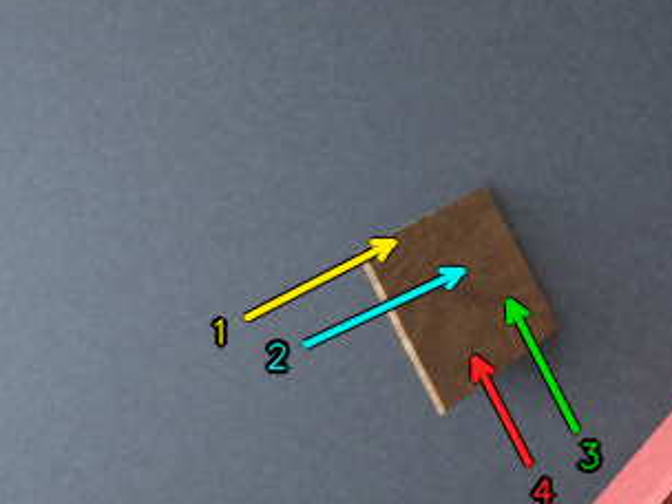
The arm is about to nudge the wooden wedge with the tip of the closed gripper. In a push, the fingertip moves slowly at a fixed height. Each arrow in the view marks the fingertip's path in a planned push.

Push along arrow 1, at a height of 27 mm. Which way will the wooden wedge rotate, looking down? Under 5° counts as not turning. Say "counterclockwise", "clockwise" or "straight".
clockwise
